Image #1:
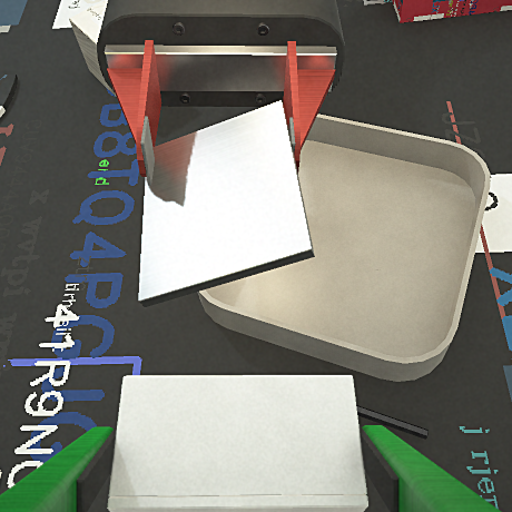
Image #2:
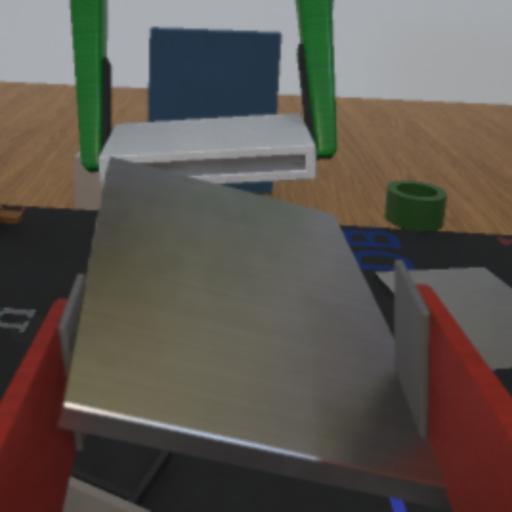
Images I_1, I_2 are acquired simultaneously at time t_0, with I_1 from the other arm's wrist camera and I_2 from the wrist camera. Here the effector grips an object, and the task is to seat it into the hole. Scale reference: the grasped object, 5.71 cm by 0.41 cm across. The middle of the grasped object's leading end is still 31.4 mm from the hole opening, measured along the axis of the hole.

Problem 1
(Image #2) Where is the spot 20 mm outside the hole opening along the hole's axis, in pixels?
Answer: (205, 194)

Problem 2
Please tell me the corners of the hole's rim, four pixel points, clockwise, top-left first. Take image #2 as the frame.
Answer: (108, 166), (305, 154), (306, 170), (110, 180)

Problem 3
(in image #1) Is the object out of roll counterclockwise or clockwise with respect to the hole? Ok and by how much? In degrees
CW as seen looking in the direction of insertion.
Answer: 21° clockwise

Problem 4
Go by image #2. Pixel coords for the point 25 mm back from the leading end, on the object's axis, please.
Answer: (231, 249)

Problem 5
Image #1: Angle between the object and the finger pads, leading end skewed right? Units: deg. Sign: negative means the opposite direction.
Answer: +4

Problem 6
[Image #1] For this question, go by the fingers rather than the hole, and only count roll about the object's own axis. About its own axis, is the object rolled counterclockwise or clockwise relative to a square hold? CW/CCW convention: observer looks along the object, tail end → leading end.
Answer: clockwise

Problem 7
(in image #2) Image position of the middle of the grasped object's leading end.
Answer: (221, 192)

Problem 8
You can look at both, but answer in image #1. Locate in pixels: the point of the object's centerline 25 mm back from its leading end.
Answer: (220, 221)

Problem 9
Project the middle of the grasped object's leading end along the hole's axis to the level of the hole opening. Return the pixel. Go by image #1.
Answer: (222, 375)

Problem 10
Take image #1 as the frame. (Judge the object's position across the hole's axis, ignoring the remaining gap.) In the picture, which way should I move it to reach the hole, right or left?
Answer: right

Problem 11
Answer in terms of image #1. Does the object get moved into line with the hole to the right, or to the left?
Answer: right

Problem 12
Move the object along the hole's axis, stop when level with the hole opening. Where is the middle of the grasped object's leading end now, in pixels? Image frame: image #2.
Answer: (220, 150)

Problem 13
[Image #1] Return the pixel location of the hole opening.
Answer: (238, 382)

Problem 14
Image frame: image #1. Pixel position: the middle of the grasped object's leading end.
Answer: (224, 279)

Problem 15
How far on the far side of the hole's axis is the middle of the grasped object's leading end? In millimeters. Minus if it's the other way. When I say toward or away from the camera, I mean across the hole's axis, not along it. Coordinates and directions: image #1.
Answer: -5

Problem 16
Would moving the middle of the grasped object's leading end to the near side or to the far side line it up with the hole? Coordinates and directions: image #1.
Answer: far side

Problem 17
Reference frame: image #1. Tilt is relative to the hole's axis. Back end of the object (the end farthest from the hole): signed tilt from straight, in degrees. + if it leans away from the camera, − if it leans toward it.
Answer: 6°

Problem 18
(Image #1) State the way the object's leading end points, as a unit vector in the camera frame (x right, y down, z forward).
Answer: [0.08, 0.77, -0.64]

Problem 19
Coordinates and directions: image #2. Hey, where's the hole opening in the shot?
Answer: (206, 168)

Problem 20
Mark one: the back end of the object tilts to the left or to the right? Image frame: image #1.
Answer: left

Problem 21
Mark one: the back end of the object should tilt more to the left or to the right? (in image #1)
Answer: right

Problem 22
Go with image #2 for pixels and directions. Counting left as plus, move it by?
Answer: 4 mm

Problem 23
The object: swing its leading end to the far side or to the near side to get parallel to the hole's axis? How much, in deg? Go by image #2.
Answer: 5° to the far side

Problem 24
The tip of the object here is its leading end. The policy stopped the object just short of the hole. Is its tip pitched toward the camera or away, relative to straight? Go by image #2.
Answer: Its tip is pitched toward the camera.
